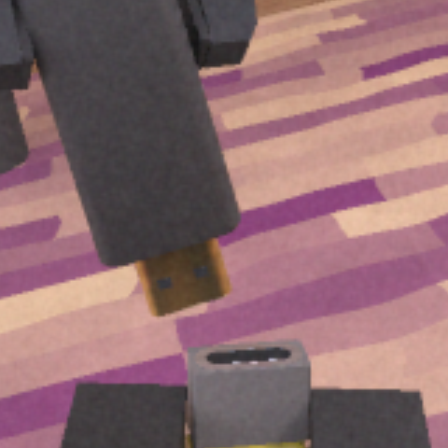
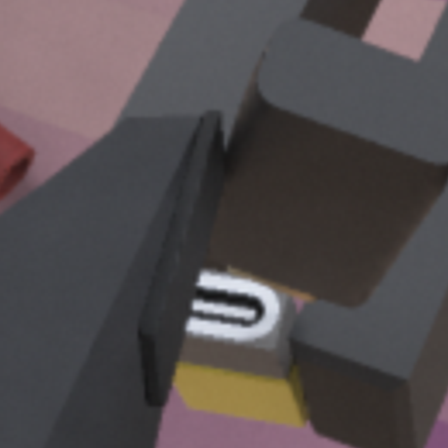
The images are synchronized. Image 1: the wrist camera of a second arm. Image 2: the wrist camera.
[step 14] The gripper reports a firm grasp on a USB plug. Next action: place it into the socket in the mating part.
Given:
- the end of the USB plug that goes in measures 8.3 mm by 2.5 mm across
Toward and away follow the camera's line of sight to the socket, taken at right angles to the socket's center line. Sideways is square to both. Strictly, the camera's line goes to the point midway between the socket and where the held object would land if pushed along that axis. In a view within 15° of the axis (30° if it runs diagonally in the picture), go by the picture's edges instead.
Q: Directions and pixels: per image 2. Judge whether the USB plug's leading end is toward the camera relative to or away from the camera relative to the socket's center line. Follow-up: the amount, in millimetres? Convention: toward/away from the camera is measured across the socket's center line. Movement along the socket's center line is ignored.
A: 2.4 mm toward
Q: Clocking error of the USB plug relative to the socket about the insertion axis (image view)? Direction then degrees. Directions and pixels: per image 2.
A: CW 5 deg
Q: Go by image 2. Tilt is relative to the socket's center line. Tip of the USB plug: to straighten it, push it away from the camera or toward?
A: Toward
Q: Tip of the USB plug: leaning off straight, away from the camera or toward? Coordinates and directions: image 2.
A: Away
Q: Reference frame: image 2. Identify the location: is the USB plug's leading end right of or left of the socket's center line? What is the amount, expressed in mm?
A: 5.5 mm right
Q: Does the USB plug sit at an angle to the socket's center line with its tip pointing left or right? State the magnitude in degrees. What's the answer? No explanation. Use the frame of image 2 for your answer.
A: 14 degrees left
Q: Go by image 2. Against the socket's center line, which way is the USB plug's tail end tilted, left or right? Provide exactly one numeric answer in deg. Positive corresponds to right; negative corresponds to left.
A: 14
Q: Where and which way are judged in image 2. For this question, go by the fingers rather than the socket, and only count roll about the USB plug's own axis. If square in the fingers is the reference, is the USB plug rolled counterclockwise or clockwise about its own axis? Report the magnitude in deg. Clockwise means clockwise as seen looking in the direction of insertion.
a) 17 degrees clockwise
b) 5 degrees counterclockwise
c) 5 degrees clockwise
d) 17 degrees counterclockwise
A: a
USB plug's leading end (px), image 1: [192, 302]
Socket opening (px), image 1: [248, 356]
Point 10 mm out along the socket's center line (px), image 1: [250, 261]
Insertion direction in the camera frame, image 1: [-0.02, 0.99, 0.15]
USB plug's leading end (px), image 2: [275, 275]
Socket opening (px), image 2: [214, 305]
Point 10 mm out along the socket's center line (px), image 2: [193, 260]
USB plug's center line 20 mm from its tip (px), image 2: [319, 188]
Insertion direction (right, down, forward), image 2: [0.04, 0.44, 0.90]
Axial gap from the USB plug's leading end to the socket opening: 6.5 mm
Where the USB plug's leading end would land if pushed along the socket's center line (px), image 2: [286, 304]
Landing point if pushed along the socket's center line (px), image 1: [191, 365]
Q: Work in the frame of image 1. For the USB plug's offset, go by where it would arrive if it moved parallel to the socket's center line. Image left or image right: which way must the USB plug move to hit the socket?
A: Image right
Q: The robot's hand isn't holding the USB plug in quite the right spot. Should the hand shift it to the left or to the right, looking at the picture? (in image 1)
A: It should shift it to the right.
